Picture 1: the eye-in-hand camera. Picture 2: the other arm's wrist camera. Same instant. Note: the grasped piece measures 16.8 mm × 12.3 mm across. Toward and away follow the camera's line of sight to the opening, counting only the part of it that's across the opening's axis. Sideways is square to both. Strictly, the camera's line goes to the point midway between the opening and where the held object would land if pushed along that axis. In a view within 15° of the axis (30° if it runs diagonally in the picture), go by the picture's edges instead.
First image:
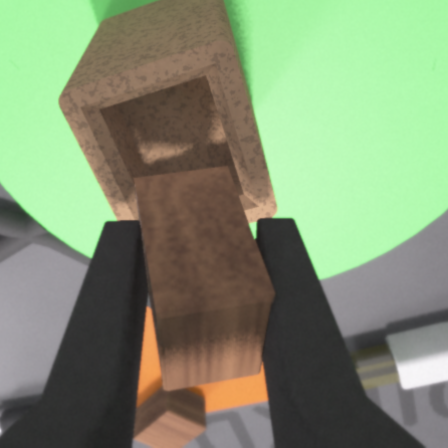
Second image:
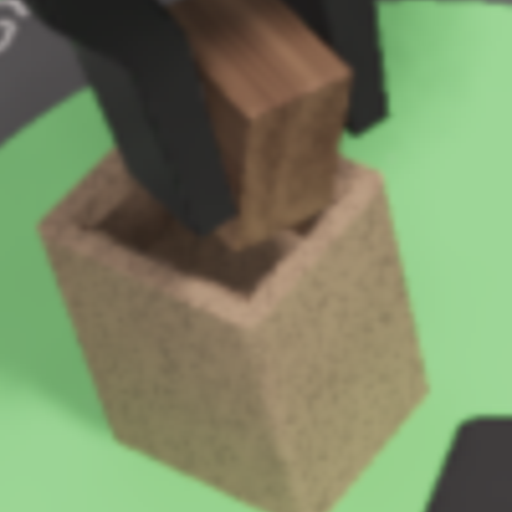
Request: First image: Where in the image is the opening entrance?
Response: [175, 159]
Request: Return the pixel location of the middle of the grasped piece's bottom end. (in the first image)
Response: [181, 214]
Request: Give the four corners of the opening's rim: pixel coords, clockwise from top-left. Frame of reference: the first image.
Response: [97, 114], [206, 80], [245, 200], [149, 225]
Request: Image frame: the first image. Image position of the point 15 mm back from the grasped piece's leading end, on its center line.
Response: [203, 301]
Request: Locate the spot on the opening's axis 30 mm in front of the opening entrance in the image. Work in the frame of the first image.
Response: [166, 309]
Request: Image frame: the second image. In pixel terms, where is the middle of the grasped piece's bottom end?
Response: [235, 180]
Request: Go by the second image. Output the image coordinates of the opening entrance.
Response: [212, 202]
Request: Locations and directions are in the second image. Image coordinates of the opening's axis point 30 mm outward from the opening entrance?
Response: [154, 2]
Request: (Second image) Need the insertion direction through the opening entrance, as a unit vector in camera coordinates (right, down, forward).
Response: [-0.01, 0.63, 0.78]
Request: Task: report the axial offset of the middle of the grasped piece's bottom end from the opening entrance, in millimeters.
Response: 7
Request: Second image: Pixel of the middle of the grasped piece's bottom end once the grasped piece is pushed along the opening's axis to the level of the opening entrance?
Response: [247, 223]
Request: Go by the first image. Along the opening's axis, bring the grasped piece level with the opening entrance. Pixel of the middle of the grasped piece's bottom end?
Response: [182, 188]
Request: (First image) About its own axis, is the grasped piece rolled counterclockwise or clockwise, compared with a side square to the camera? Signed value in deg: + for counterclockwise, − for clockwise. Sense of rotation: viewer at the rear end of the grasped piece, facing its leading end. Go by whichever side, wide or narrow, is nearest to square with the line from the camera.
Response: -9
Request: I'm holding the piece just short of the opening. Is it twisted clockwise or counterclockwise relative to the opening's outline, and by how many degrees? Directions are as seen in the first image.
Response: Clockwise, 17 degrees.
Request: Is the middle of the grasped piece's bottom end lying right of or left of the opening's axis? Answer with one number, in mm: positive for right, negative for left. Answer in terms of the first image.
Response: 1
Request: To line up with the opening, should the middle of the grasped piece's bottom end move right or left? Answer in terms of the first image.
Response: Left
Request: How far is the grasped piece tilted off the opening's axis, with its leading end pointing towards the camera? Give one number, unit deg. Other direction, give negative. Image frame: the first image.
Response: 9
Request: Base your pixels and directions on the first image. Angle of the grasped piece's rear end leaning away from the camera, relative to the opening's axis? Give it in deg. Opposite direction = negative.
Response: 9
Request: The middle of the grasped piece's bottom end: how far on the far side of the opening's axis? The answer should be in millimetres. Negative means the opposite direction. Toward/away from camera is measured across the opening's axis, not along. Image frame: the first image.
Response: 5
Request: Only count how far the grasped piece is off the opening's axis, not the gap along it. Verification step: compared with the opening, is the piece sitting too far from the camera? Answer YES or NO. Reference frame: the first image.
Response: YES
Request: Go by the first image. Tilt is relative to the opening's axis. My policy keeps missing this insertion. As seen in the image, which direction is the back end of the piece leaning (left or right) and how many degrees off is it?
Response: Right, 11 degrees
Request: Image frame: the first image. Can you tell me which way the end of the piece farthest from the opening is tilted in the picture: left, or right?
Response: Right
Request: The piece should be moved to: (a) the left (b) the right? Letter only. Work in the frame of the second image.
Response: a
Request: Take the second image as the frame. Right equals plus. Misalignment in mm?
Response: 3 mm
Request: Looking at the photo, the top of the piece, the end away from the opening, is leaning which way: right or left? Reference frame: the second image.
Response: right
